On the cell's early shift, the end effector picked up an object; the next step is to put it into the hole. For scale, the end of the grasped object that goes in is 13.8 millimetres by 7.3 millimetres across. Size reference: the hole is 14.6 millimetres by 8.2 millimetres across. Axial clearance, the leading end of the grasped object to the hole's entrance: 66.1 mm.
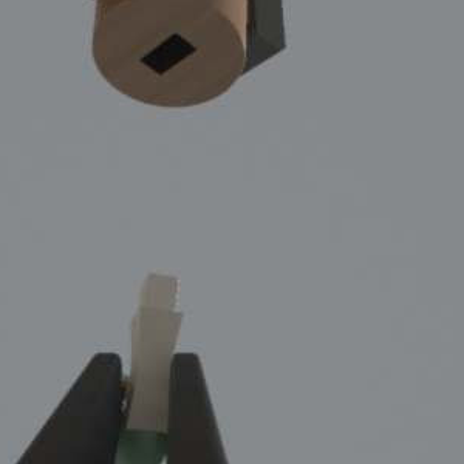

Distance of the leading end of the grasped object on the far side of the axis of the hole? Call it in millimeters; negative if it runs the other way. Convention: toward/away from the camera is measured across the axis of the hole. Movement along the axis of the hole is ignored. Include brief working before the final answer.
Tip at (159, 282), hole at (167, 54)
Gap along the axis ≈ 66.1 mm
Pushed straight in, it lands at (173, 51)
Its miss has a component of 3.9 px closer to the camera
Scale that way ≈ 2.75 px/mm
Offset = 3.9 / 2.75 = 1.4 mm
Answer: -1.4

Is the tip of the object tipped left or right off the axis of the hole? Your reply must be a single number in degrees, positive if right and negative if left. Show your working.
Tip at (159, 282)
30 mm back along its center line: (145, 405)
If it were straight, that would be at (152, 404)
The difference has a component of 5.9 px left
At about 4.31 px/mm, that's 5.9 / 4.31 = 1.4 mm
Its rear end leans asin(1.4 / 30) = 3° that way, so its tip points right
Answer: 3

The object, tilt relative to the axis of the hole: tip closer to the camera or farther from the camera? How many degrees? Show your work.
Tip at (159, 282)
30 mm back along its center line: (145, 405)
If it were straight, that would be at (152, 404)
The difference has a component of 2.7 px farther from the camera
At about 0.81 px/mm, that's 2.7 / 0.81 = 3.3 mm
Its rear end leans asin(3.3 / 30) = 6° that way, so its tip points closer to the camera
Answer: closer, 6°

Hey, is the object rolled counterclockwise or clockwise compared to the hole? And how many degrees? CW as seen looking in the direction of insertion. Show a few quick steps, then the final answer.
Across its tip, its midline runs from (145, 280) to (173, 284)
Matched to the hole, that would run from (148, 278) to (170, 286)
So it's rolled about 33° counterclockwise
Answer: counterclockwise, 33°

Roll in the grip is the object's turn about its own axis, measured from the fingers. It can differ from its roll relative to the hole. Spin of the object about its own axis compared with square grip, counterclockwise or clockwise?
clockwise

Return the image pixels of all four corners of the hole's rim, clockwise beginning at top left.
(138, 60), (175, 31), (197, 49), (160, 75)

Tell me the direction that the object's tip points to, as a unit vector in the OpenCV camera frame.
[0.10, -0.99, 0.14]

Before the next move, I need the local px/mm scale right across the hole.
3.7

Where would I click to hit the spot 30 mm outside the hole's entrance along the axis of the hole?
(161, 153)
